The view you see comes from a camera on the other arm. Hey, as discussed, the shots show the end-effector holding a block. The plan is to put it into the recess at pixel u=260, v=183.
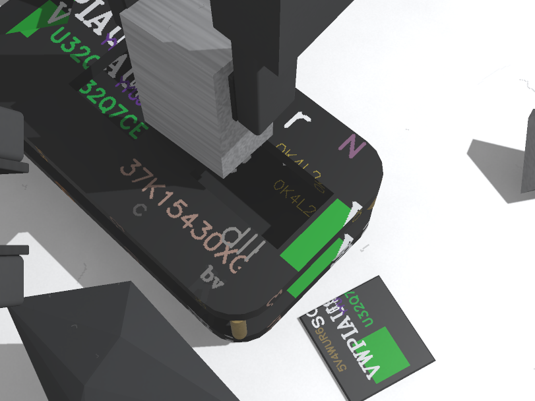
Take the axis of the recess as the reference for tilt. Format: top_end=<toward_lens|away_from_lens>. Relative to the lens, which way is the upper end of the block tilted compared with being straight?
top_end=away_from_lens

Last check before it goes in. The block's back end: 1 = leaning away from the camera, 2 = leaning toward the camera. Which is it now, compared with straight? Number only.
1

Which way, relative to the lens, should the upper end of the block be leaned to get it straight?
Toward the lens

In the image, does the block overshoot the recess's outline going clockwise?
No.

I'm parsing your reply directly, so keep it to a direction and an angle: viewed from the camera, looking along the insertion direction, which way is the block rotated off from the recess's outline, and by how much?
counterclockwise 2°

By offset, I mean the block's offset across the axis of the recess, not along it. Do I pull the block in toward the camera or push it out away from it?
Pull it in toward the camera, 19.6 mm.

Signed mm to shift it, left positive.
-15.4 mm
